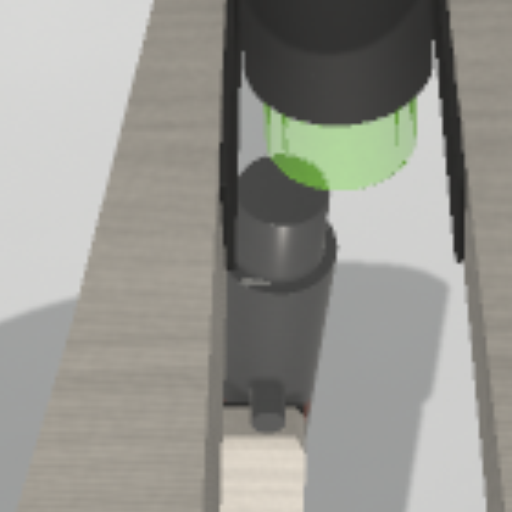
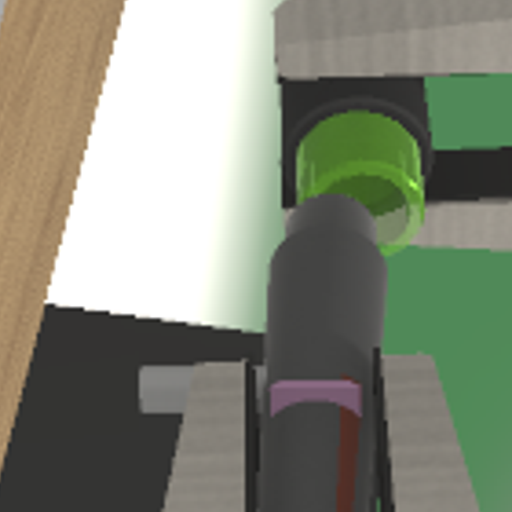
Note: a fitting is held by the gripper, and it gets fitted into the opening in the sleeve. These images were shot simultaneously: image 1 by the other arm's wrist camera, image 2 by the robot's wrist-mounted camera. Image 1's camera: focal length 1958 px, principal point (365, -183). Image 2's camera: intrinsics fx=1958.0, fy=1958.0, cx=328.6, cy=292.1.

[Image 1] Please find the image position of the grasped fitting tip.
(282, 189)
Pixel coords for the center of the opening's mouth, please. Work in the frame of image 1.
(341, 139)
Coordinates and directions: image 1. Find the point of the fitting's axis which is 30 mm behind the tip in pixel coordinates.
(266, 383)
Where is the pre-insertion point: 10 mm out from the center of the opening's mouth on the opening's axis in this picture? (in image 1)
(343, 218)
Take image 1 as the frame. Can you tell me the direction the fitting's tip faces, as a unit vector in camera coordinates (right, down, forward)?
[0.08, -0.77, -0.63]
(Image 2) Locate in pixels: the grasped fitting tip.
(331, 229)
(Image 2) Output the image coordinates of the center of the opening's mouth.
(361, 213)
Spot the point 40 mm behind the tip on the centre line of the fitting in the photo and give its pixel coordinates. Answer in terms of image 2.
(313, 499)
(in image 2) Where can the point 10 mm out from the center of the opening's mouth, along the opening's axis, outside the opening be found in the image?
(366, 275)
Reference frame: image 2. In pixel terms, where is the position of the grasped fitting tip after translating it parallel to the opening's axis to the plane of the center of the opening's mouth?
(327, 171)
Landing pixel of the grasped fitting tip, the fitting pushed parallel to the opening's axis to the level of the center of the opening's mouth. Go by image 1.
(278, 114)
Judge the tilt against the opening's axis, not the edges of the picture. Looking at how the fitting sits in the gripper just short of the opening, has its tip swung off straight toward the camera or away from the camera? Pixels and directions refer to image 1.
Its tip has swung 4° toward the camera.
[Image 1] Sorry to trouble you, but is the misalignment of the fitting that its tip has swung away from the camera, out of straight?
No
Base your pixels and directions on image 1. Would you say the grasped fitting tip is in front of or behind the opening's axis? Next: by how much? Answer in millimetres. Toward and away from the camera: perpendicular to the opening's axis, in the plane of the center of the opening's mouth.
Behind, 3.5 mm
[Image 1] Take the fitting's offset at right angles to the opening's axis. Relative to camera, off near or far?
Far
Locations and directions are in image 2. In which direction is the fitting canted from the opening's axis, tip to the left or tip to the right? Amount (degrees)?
Right, 4°
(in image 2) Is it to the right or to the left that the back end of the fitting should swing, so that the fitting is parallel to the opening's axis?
Right
